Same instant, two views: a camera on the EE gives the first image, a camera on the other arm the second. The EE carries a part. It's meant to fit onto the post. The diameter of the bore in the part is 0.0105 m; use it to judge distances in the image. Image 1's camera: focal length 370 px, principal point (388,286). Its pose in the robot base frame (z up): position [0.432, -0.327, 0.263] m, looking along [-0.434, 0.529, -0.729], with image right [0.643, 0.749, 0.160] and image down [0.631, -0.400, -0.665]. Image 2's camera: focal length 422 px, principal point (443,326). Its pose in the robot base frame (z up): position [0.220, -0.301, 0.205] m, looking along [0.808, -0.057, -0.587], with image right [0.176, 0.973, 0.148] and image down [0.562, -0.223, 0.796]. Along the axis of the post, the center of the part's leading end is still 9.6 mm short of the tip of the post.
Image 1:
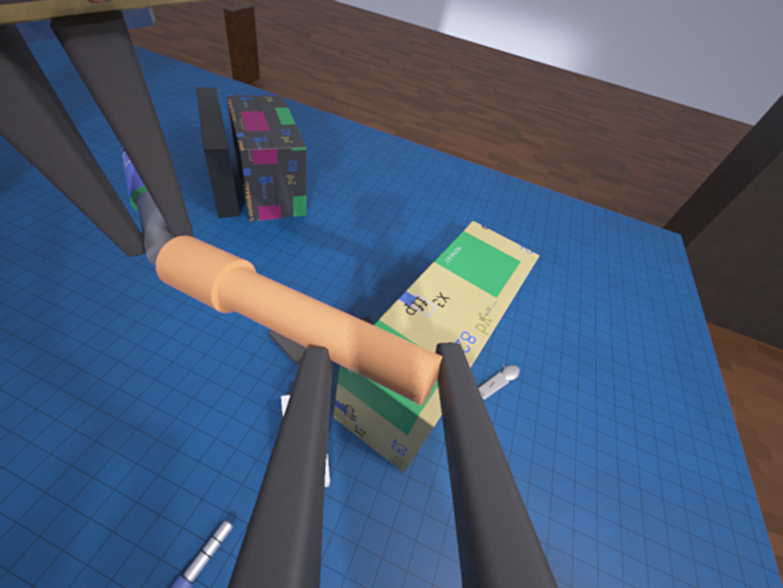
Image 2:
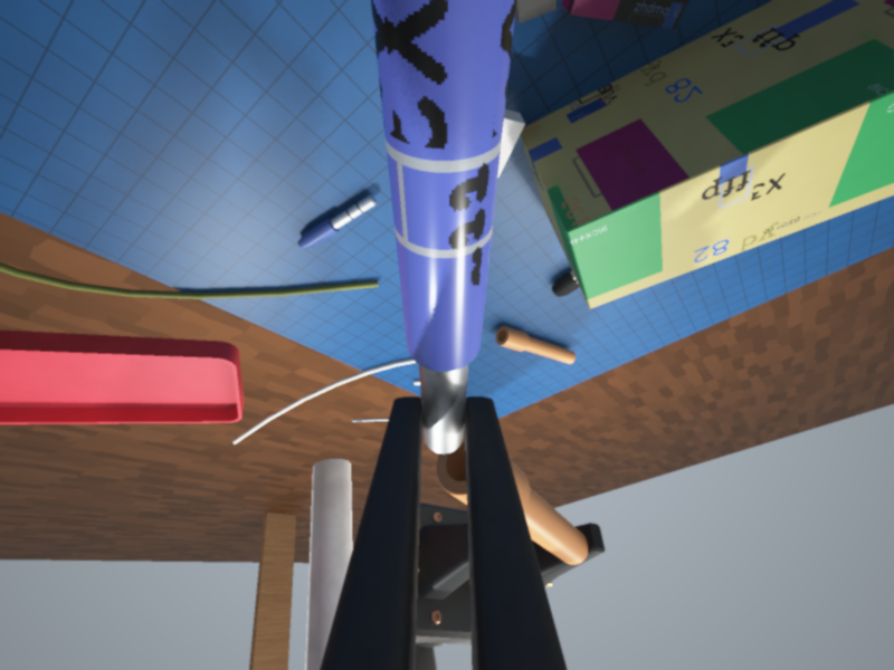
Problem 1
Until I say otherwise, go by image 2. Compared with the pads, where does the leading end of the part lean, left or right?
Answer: Left

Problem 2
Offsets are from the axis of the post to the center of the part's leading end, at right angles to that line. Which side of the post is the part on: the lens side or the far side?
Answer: the lens side

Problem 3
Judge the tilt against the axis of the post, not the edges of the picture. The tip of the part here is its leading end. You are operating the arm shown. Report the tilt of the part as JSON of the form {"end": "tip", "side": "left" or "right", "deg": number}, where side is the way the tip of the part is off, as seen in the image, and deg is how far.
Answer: {"end": "tip", "side": "left", "deg": 31}

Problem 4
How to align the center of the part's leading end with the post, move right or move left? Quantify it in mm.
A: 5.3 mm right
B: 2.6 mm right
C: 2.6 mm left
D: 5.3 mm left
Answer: D

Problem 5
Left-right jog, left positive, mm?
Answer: 5.3 mm
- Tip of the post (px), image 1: (163,254)
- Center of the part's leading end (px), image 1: (180,260)
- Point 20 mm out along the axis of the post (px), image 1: (172,292)
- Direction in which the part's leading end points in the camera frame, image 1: [-0.87, -0.35, 0.35]
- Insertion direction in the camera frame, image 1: [-0.50, -0.64, 0.59]
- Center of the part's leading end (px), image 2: (463,461)
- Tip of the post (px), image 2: (443,435)
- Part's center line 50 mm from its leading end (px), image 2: (534,516)
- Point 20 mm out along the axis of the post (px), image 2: (443,468)
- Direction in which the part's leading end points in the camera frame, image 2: [-0.51, -0.58, -0.64]
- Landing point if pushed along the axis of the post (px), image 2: (464,444)
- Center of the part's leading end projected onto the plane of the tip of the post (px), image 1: (176,244)
